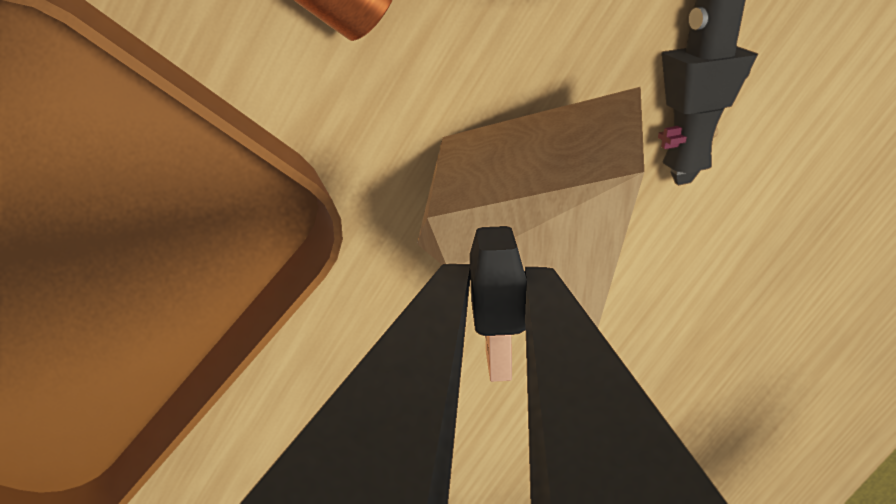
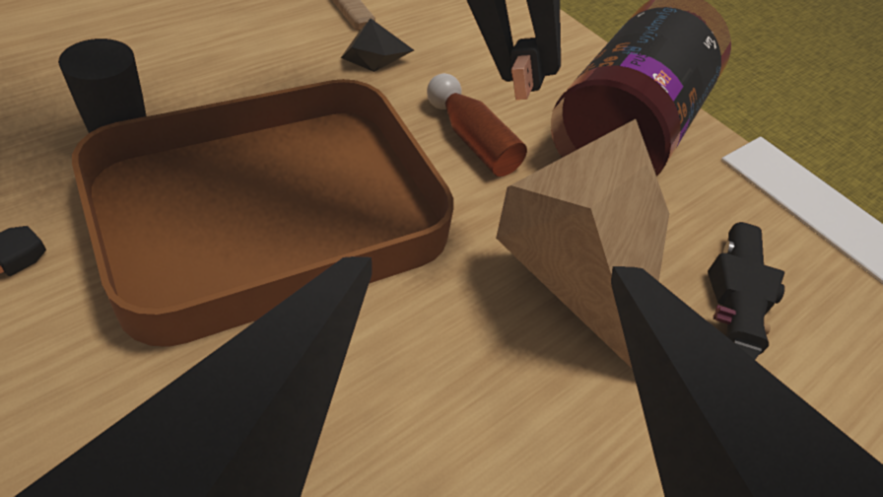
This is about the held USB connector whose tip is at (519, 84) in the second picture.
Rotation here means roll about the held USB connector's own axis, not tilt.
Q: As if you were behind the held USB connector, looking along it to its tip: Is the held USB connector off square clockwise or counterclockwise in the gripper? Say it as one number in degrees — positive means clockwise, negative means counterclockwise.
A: -6.2
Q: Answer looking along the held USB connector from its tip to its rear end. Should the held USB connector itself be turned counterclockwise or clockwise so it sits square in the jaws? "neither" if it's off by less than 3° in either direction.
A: Counterclockwise
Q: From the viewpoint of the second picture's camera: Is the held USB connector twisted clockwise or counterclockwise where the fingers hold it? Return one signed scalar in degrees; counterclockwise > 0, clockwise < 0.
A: -6.2
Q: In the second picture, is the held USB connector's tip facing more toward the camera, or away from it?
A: Toward
